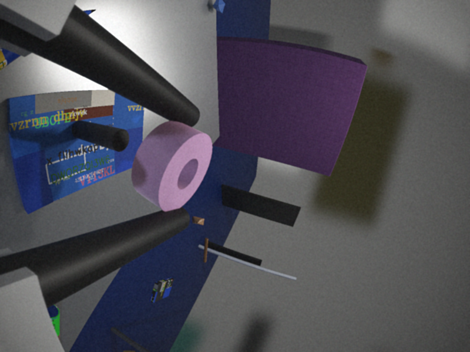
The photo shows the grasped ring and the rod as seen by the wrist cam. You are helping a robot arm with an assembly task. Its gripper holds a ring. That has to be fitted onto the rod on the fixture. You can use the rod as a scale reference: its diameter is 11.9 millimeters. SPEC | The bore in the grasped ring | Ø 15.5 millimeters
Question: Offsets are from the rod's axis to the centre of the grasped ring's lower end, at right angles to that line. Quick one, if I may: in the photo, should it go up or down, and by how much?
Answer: Up, 3.4 mm

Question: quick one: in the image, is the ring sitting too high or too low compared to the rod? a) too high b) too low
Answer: b

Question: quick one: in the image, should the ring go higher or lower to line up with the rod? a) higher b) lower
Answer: a

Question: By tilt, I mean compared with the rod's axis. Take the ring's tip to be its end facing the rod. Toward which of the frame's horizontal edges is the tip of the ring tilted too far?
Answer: Toward the top edge

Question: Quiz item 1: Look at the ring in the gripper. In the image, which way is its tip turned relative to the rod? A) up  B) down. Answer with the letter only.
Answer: A

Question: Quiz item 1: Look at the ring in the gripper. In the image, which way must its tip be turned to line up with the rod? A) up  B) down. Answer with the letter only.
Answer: B

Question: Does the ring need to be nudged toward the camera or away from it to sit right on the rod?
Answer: Toward it
